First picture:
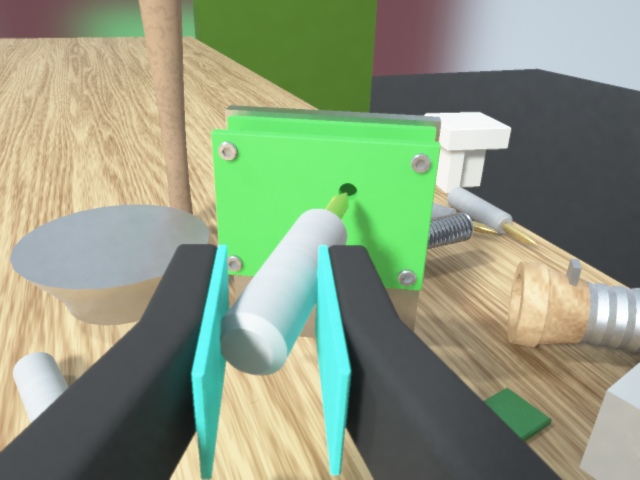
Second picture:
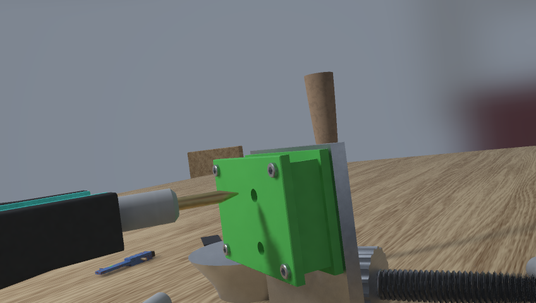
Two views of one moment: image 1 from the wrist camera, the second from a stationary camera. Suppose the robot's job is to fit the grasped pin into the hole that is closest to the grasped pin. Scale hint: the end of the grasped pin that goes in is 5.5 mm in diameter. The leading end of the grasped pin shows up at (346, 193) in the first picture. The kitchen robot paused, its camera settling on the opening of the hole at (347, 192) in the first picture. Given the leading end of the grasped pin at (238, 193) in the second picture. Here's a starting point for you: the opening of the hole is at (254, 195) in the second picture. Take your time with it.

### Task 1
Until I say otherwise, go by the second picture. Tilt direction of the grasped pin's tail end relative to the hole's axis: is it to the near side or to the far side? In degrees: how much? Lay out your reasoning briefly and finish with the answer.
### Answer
If it were straight, the grasped pin would be seen about 66° from end-on
It's seen about 75° from end-on
Its tail end leans 75 - 66 = 9° to the far side, so its tip points to the near side
Answer: 9° to the far side
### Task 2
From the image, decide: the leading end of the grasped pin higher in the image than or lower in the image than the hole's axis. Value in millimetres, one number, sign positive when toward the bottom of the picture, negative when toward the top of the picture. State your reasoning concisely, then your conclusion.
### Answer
Tip at (238, 193), hole at (254, 195)
Gap along the axis ≈ 7.2 mm
Pushed straight in, it lands at (253, 190)
Its miss has a component of 4.9 px toward the top of the picture
Scale that way ≈ 2.29 px/mm
Offset = 4.9 / 2.29 = 2.1 mm
Answer: -2.1
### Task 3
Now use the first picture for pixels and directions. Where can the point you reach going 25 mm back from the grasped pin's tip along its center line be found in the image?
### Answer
(324, 227)
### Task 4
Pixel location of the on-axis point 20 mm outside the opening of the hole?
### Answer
(343, 217)
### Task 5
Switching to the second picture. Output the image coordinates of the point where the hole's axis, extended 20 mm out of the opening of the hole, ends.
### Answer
(211, 203)
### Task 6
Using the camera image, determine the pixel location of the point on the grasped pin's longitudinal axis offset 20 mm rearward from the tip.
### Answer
(192, 201)
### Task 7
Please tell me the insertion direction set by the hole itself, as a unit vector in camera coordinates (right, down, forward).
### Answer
[0.88, -0.12, 0.46]
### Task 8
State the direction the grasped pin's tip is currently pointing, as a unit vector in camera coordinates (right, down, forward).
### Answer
[0.94, -0.14, 0.32]
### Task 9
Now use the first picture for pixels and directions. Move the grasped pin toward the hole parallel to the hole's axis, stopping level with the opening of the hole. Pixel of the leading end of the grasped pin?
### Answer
(347, 185)
